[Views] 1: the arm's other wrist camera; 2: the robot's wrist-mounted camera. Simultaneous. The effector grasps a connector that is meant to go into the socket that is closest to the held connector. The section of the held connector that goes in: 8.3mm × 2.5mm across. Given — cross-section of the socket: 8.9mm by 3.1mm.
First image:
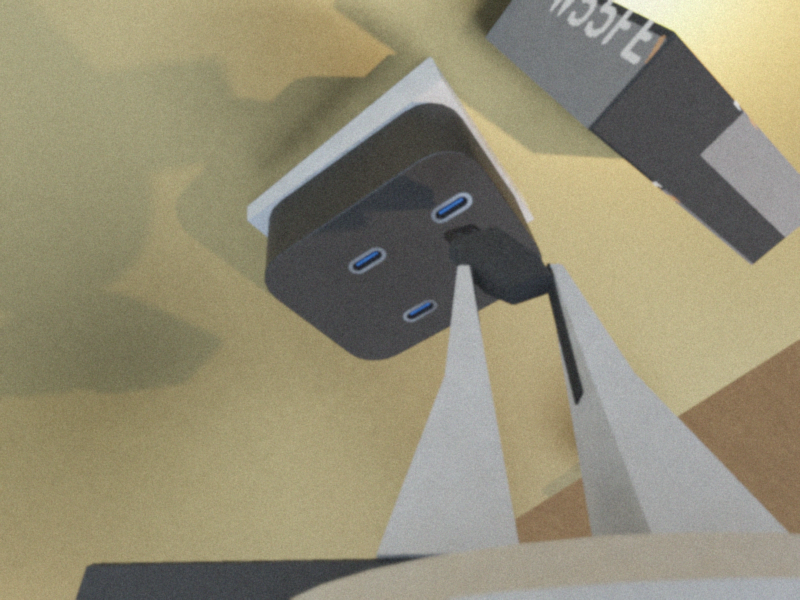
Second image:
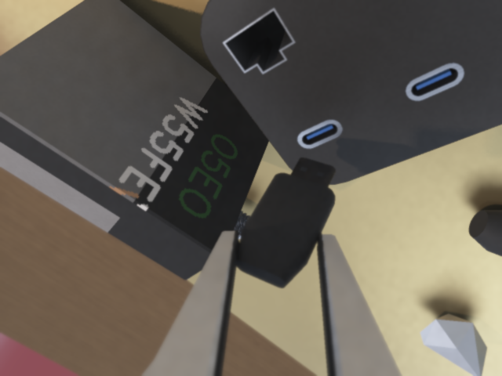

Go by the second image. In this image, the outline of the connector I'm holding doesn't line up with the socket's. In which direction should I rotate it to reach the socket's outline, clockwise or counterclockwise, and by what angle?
Counterclockwise, 34°.

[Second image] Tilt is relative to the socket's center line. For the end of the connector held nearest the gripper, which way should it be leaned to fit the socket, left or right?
right

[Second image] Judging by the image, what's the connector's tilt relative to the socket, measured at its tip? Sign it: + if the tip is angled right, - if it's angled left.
17°

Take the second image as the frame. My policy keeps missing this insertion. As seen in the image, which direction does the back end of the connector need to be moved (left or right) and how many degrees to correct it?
Right, 17 degrees

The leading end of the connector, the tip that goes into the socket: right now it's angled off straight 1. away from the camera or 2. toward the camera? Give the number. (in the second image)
2

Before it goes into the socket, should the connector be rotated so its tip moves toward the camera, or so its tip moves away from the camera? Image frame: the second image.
It should be rotated so its tip moves away from the camera.

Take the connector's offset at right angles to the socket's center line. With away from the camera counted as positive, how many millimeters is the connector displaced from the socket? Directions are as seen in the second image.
0.9 mm
